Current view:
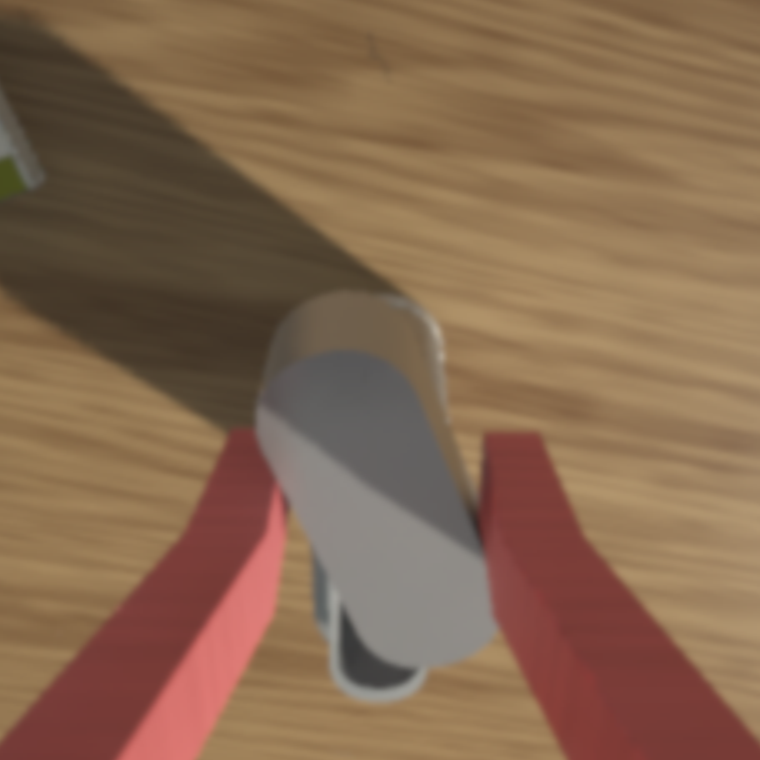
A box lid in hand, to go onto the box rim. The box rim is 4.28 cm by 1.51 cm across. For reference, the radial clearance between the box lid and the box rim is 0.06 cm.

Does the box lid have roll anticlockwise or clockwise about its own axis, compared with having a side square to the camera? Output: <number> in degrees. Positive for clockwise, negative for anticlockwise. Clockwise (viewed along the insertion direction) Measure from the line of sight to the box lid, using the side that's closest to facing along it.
-21

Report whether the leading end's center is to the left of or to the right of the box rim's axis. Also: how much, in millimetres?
right, 1 mm

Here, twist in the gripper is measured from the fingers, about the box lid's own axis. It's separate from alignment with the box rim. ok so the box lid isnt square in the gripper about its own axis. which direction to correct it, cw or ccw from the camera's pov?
cw

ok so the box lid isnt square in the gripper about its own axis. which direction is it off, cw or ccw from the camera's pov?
ccw

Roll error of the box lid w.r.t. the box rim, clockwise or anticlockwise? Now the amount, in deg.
anticlockwise, 22°

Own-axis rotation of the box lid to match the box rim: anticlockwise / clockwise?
clockwise

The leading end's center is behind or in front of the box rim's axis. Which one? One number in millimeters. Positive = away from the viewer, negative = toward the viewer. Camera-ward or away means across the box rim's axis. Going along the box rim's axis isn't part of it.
-25

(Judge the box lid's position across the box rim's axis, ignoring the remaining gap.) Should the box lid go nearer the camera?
No

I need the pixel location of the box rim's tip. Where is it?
(379, 594)

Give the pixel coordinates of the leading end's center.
(384, 448)

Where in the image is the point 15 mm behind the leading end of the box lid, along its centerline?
(385, 507)

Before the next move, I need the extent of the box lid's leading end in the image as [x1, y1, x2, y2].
[273, 291, 487, 581]

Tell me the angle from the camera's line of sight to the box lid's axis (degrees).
29°

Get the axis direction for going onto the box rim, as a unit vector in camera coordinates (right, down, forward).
[0.03, -0.52, 0.86]

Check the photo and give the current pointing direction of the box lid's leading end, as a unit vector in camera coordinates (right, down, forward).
[0.02, -0.52, 0.85]

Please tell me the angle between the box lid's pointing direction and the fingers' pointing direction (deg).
2°

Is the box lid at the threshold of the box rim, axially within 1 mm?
yes

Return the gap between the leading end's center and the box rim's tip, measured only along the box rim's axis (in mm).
0 mm

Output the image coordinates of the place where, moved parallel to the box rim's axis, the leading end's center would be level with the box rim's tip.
(384, 447)
